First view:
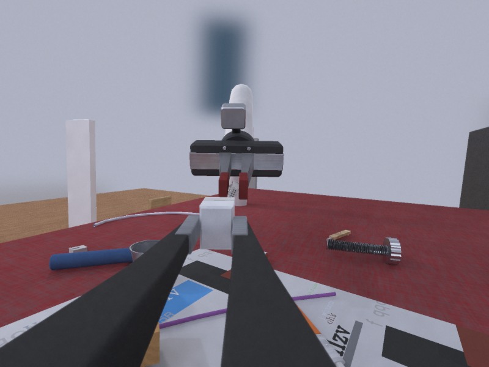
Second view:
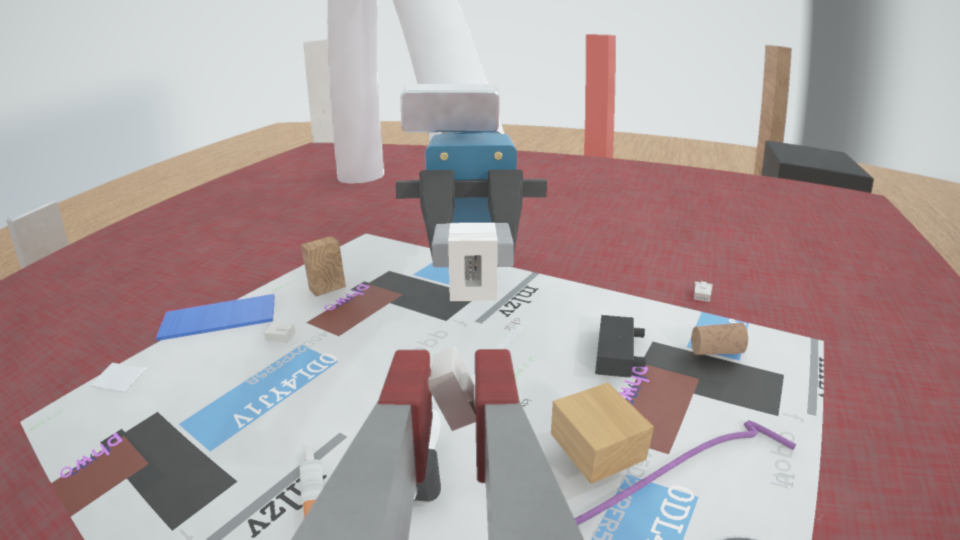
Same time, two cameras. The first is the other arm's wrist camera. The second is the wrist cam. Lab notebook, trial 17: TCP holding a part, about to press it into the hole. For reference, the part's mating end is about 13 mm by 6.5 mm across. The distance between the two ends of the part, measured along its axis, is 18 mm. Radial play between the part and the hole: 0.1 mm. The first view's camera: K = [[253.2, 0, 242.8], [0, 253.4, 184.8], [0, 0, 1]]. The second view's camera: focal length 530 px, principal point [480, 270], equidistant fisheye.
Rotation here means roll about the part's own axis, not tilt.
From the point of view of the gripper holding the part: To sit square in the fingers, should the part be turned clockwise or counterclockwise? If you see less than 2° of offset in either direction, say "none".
Clockwise
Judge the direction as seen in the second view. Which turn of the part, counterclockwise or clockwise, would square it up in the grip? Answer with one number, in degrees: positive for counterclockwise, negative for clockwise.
-24
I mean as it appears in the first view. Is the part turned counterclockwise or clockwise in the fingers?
Clockwise
